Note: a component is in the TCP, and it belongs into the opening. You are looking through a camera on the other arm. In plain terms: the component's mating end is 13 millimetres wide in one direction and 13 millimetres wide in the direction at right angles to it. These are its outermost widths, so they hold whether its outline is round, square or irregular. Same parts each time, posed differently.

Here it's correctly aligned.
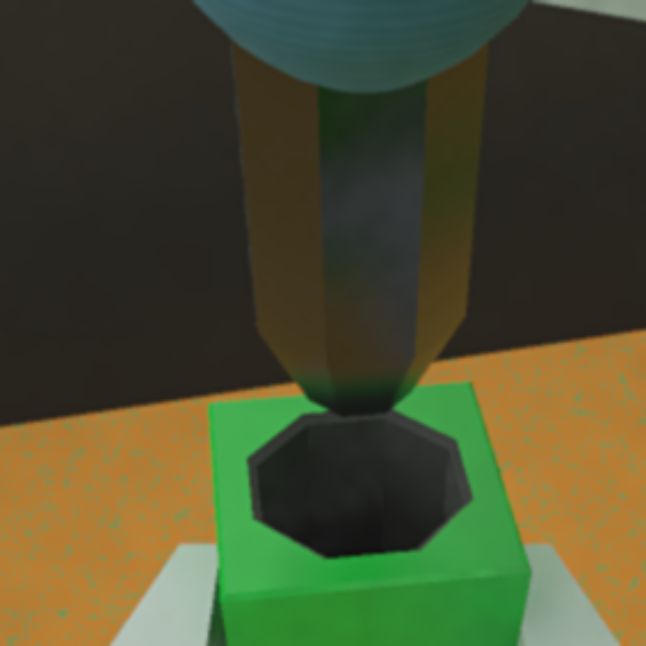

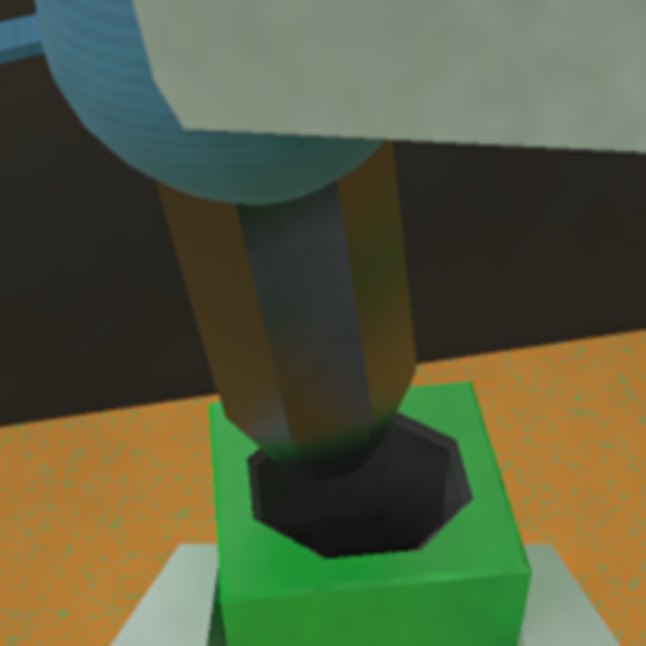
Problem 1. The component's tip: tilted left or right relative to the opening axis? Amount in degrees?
7° right
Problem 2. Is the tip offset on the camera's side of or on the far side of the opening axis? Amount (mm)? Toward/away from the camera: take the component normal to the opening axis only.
0.3 mm to the camera's side
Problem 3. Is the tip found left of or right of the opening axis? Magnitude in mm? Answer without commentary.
2.1 mm left
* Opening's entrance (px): [358, 477]
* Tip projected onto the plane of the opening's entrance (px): [330, 481]

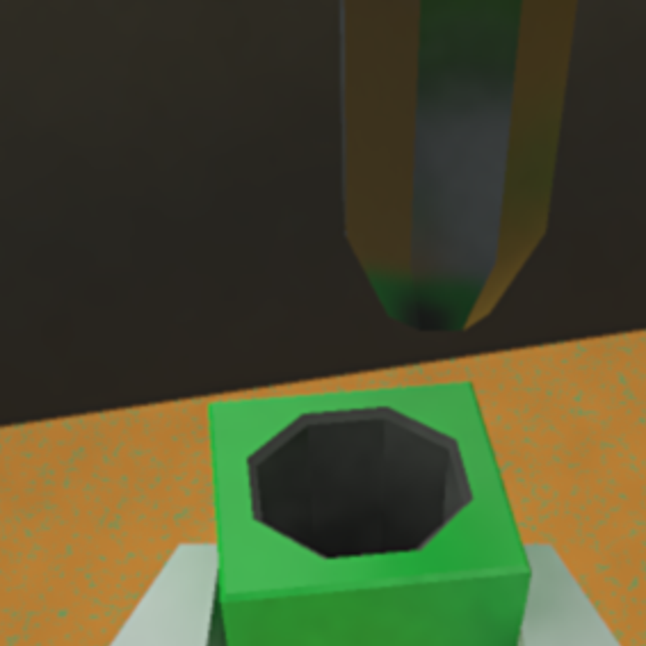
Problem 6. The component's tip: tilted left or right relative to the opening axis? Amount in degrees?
0°
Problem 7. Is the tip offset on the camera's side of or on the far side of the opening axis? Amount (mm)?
7.0 mm to the far side
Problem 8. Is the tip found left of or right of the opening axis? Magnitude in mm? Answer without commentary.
5.3 mm right
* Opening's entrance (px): [358, 477]
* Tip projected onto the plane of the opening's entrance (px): [429, 419]

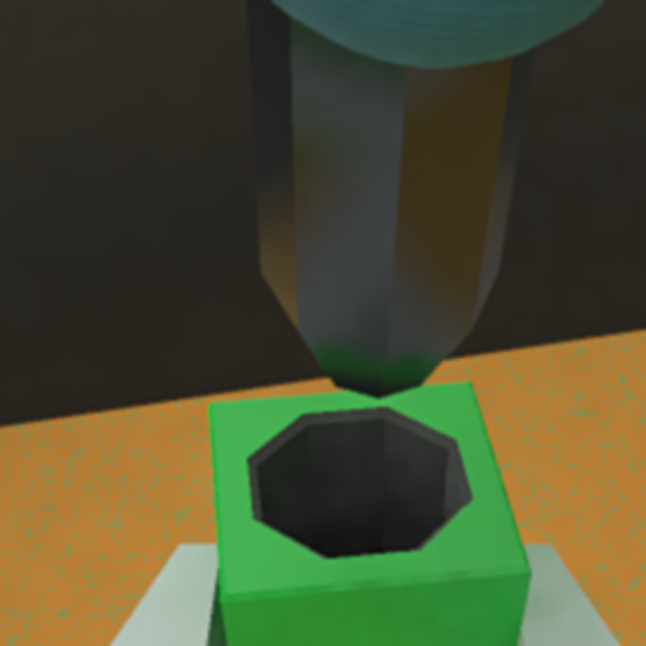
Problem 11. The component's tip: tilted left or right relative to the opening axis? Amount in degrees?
2° left
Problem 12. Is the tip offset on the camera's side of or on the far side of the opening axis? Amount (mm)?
2.3 mm to the camera's side
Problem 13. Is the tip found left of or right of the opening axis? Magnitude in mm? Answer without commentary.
1.2 mm right
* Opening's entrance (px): [358, 477]
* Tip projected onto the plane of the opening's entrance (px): [374, 499]

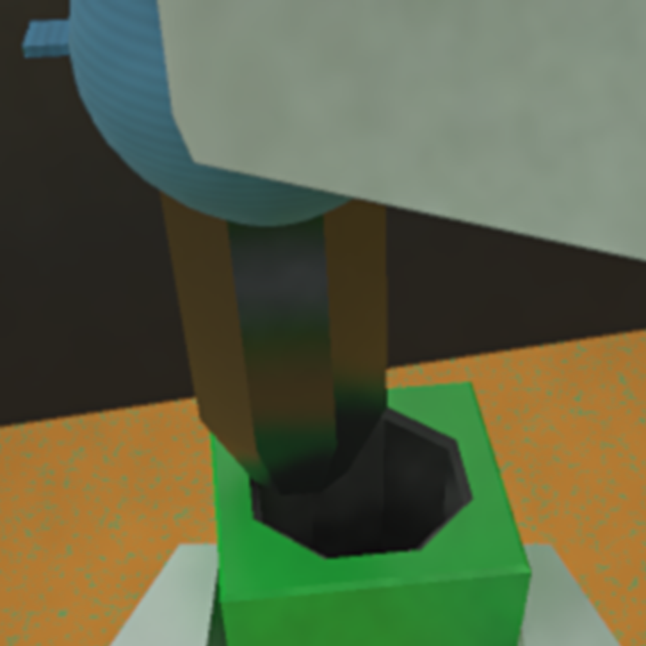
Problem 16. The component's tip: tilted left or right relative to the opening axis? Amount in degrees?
1° right
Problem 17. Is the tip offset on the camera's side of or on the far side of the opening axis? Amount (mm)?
1.4 mm to the far side
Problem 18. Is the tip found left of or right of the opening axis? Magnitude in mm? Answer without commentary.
4.4 mm left
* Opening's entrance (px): [358, 477]
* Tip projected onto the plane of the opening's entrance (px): [299, 467]

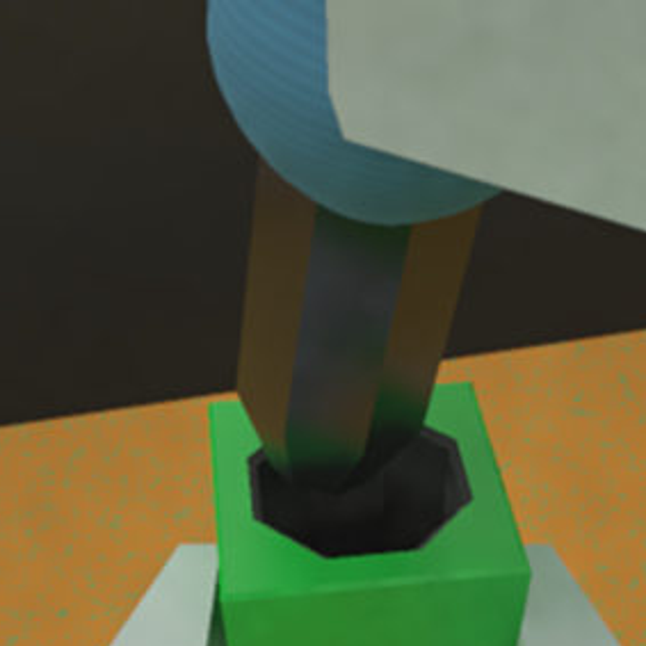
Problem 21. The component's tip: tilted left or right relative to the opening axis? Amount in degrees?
10° left
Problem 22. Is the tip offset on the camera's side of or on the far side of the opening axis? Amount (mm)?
0.8 mm to the far side
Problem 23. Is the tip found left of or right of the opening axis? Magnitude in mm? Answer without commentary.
2.7 mm left
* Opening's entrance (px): [358, 477]
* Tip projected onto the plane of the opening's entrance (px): [321, 471]

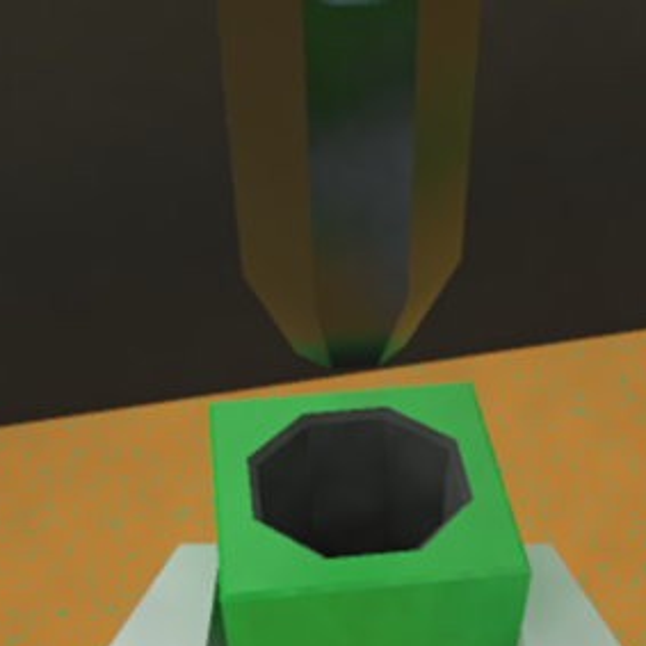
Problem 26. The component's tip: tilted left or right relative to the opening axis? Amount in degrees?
0°
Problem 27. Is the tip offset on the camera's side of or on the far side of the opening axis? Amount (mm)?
0.0 mm
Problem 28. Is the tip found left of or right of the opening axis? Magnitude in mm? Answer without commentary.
0.6 mm left
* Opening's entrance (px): [358, 477]
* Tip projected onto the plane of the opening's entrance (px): [350, 478]

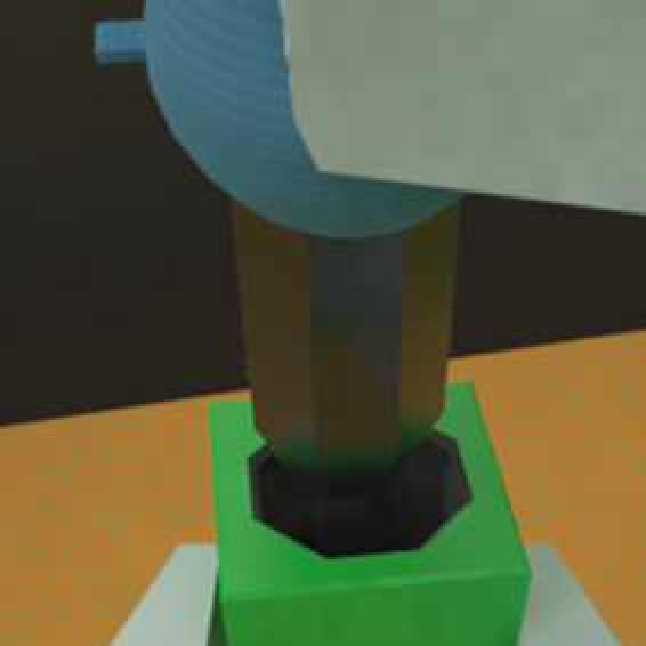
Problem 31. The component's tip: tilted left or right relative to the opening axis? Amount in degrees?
0°
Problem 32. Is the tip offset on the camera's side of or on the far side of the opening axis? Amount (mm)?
0.0 mm
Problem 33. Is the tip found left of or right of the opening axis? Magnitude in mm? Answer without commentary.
0.9 mm left
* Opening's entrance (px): [358, 477]
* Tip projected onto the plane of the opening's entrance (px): [346, 478]
